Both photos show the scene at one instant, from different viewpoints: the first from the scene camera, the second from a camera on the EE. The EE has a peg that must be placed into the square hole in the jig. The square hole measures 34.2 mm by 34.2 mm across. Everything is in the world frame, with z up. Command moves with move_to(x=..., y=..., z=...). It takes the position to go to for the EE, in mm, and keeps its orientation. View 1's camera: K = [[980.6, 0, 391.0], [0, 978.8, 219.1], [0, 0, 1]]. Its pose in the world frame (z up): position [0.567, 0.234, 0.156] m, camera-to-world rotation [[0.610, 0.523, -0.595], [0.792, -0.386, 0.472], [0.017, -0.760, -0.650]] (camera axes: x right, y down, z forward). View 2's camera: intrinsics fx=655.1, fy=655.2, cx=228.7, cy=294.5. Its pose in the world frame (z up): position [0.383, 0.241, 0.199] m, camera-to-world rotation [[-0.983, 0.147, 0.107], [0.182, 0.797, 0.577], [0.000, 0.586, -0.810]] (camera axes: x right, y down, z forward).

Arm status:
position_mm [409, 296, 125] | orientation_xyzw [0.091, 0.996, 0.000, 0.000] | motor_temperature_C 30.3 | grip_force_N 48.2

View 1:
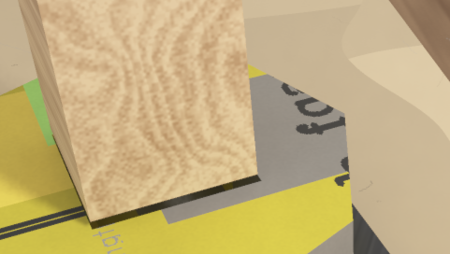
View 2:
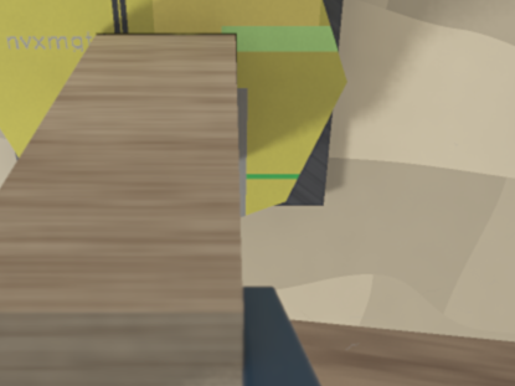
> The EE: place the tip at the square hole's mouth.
move_to(x=409, y=296, z=123)
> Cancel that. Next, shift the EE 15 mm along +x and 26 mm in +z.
move_to(x=424, y=296, z=151)
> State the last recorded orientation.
[0.091, 0.996, 0.000, 0.000]
